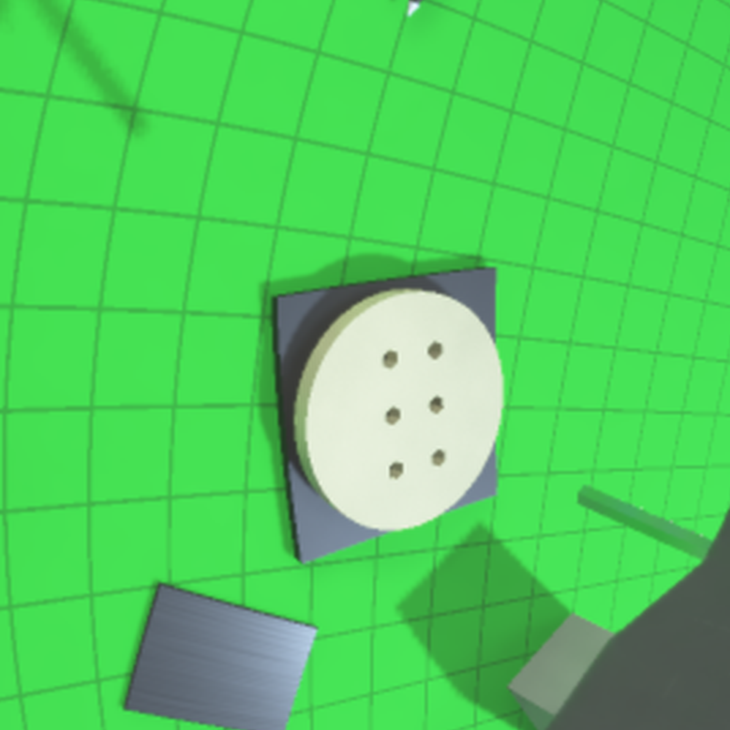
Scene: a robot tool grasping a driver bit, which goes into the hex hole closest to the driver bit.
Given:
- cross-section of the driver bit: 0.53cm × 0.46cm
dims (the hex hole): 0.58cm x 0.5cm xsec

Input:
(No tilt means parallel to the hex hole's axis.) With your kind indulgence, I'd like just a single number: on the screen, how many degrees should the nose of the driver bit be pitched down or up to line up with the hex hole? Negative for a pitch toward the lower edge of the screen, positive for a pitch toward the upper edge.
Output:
-2°
